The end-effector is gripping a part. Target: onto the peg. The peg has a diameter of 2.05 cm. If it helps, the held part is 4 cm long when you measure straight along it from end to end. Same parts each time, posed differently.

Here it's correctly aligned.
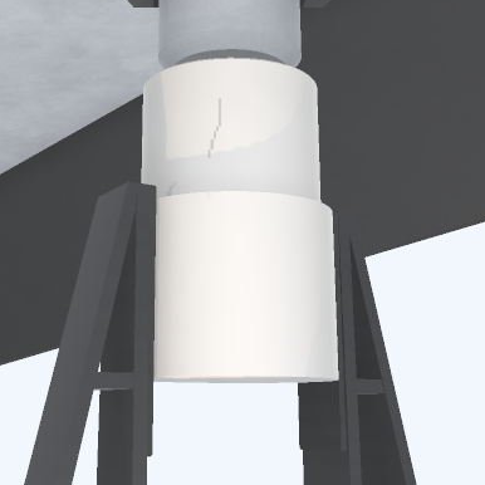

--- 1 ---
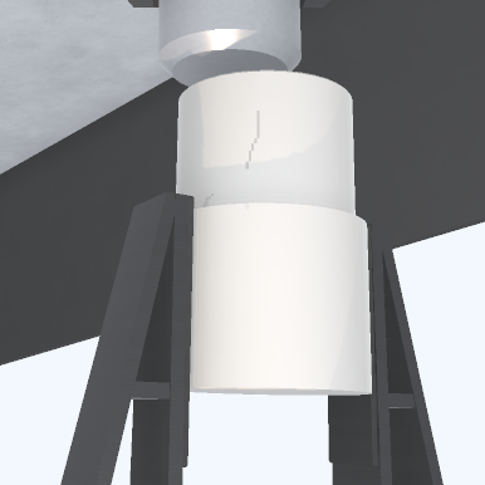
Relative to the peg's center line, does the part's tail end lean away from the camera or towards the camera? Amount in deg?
towards, 1°

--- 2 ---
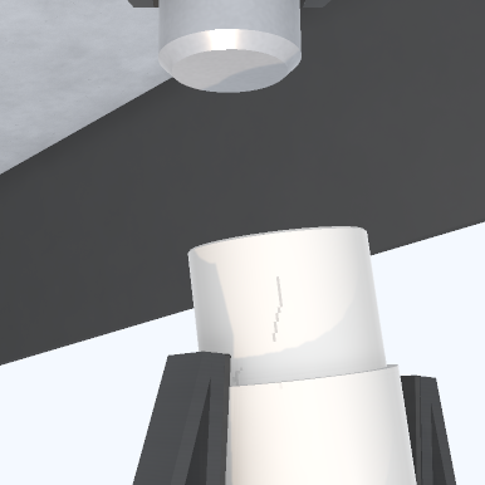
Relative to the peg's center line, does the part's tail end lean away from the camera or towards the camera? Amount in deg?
away, 4°

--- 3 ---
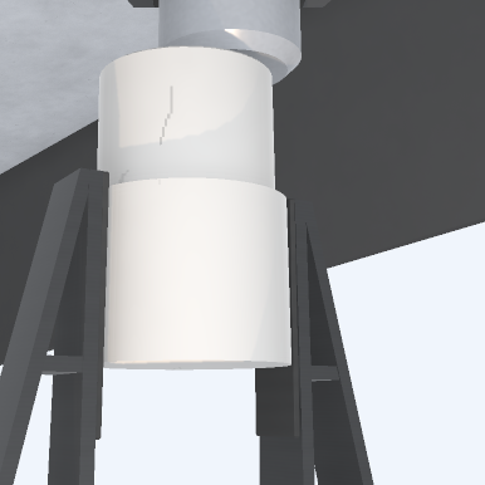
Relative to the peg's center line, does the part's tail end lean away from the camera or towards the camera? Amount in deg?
0°

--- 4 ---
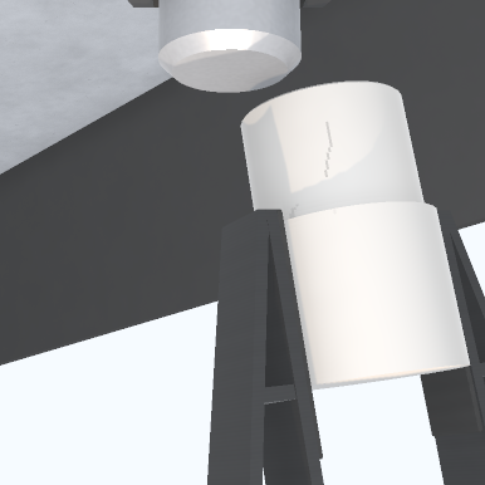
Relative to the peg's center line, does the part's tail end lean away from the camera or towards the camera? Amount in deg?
towards, 1°
